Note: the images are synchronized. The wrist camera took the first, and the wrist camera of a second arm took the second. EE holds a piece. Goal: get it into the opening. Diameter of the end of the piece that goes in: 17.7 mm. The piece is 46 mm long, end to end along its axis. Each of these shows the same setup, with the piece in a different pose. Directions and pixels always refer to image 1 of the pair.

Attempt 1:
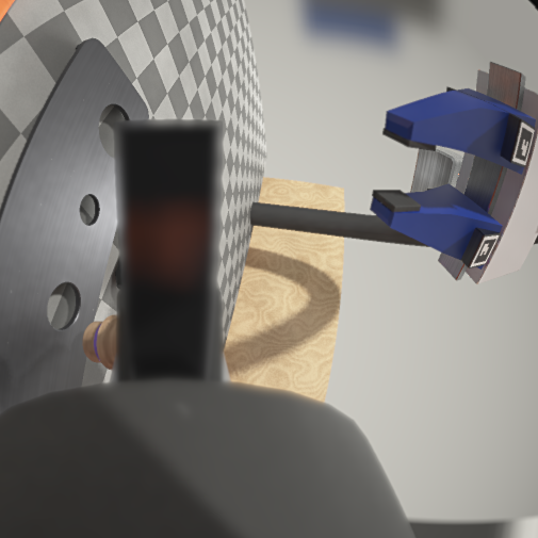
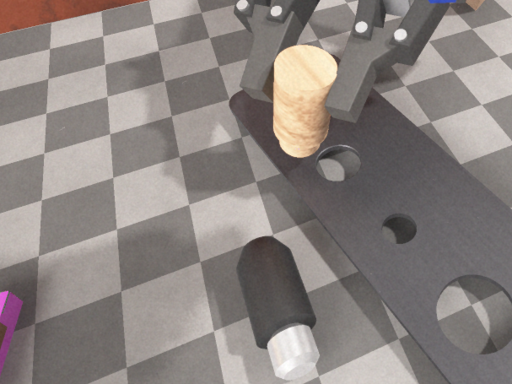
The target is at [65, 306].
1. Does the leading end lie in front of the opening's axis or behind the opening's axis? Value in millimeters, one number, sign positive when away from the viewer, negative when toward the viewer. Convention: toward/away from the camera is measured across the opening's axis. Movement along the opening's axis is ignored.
+11.9

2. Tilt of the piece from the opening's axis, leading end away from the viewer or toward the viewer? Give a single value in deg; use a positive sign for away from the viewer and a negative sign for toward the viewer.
+7

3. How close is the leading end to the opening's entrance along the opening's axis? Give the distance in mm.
11.7 mm

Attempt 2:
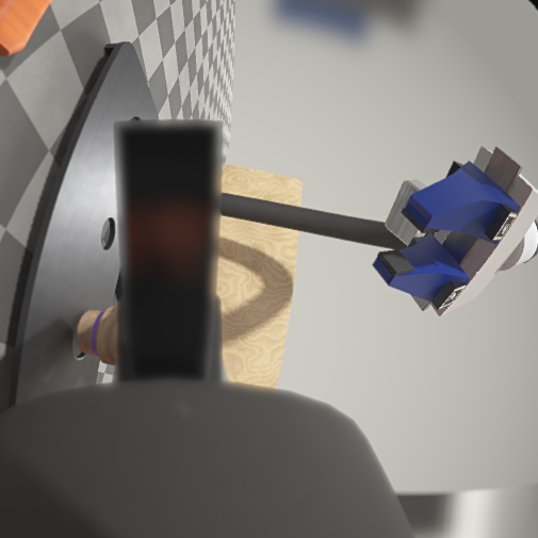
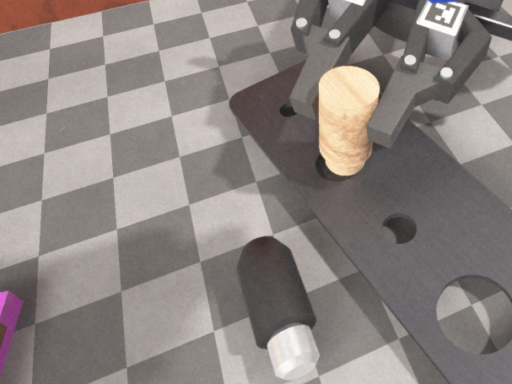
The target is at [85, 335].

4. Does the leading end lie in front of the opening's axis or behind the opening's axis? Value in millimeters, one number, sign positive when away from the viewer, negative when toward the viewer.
-2.6

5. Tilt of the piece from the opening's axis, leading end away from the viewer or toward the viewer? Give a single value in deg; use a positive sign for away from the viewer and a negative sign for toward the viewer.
+4

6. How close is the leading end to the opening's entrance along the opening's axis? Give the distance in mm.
1.8 mm

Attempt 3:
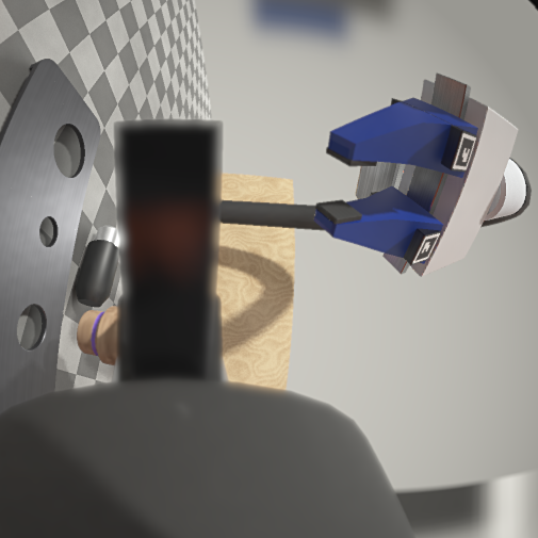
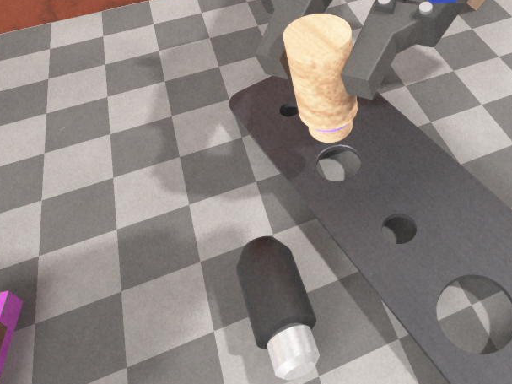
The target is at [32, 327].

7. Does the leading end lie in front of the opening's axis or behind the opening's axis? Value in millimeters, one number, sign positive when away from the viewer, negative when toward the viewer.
+2.2

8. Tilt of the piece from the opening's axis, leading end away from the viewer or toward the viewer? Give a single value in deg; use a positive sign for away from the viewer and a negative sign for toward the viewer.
0

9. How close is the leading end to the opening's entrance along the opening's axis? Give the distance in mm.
26.7 mm

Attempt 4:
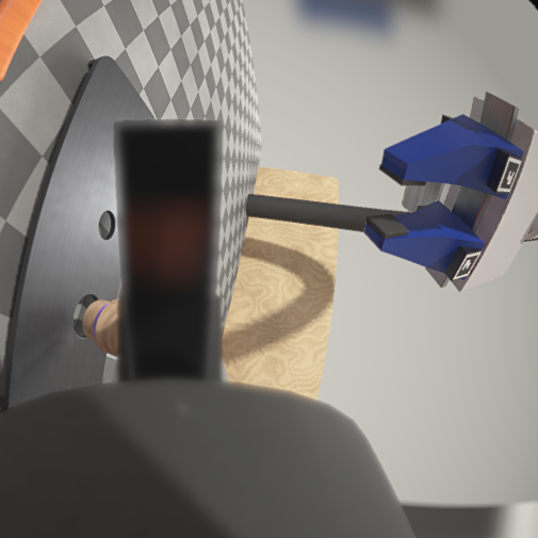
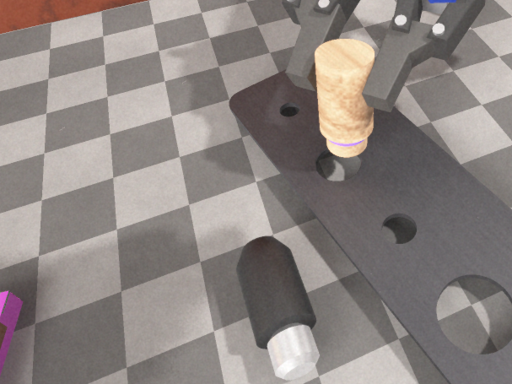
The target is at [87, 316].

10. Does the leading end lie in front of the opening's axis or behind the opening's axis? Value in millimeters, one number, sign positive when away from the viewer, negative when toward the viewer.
-5.4

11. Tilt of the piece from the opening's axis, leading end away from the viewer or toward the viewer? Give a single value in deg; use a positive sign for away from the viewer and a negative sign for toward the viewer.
+7

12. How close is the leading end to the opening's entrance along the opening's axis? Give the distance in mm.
8.6 mm

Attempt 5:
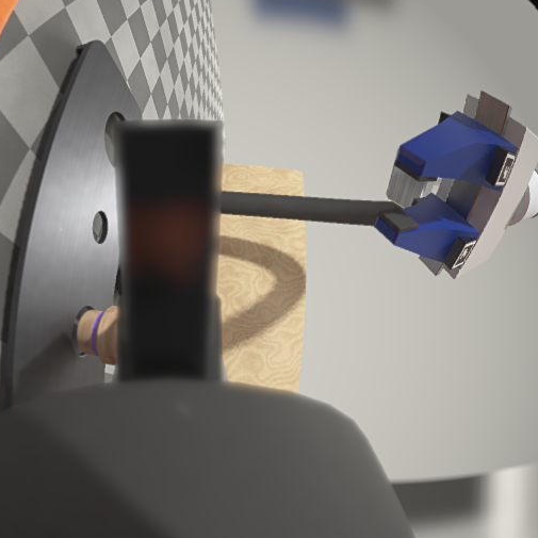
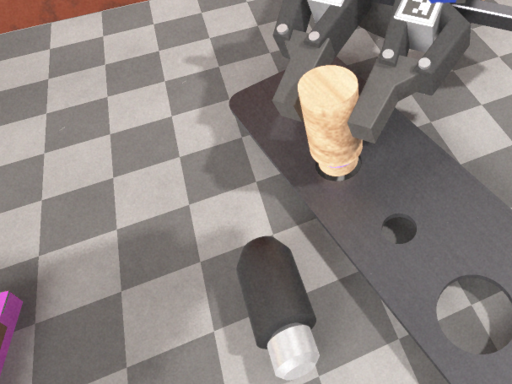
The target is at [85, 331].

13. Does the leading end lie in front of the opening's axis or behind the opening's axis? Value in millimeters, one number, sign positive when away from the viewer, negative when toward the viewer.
0.0

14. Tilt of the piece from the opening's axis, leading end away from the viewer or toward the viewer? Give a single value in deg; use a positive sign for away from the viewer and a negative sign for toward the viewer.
0

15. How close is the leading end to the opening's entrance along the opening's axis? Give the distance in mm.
0.9 mm
